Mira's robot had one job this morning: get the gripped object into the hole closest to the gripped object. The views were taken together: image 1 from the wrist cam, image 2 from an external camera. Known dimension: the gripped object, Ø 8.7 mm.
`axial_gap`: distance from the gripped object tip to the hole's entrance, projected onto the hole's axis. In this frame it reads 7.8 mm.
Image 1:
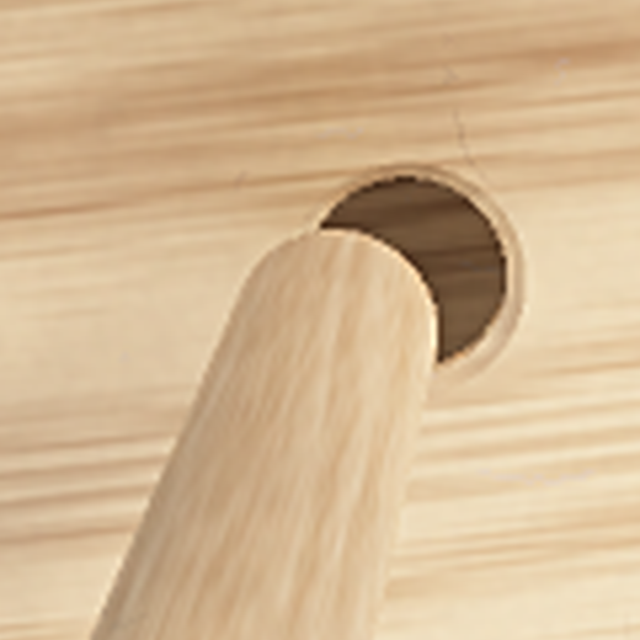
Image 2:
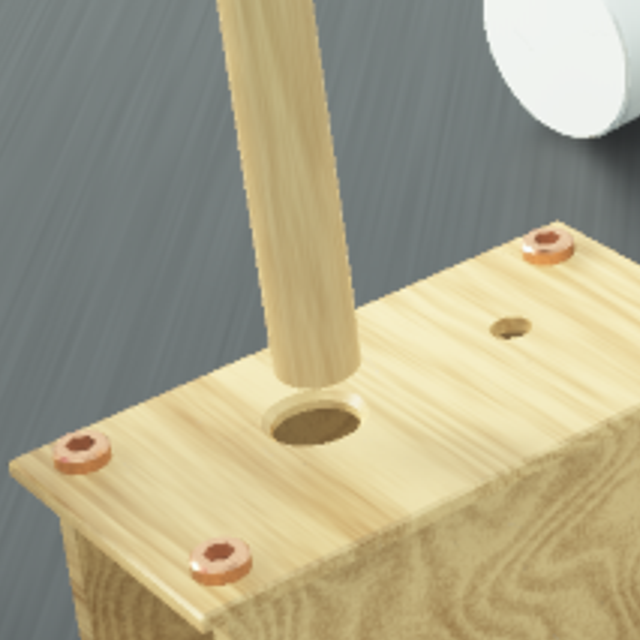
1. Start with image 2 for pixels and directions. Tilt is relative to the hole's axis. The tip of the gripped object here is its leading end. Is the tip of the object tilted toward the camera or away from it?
away

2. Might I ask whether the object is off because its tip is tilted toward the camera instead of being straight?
No

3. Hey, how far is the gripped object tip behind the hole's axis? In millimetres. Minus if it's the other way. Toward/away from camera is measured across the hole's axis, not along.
-3.0

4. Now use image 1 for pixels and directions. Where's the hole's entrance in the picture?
(406, 282)

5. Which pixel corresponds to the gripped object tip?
(335, 331)

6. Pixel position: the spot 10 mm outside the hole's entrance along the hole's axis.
(409, 353)

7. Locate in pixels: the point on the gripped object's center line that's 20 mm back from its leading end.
(288, 478)

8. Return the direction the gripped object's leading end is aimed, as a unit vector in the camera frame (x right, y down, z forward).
[0.05, -0.45, 0.89]

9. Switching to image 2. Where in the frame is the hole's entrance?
(314, 417)

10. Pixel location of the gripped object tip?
(317, 362)

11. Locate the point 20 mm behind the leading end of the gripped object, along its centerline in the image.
(292, 190)

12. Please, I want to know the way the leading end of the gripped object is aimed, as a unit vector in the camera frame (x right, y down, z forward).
[0.08, 0.89, 0.45]

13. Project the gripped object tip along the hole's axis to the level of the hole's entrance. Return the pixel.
(326, 430)

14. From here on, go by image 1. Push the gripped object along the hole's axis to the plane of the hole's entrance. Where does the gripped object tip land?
(336, 277)
